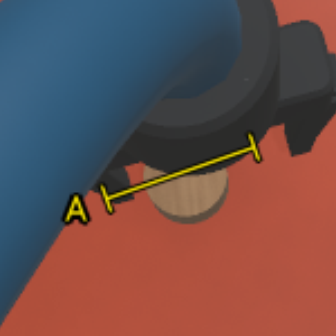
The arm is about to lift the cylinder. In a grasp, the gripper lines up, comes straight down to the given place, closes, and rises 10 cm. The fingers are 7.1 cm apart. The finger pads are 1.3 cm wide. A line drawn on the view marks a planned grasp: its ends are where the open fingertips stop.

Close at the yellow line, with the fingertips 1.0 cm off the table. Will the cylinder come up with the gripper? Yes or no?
Yes
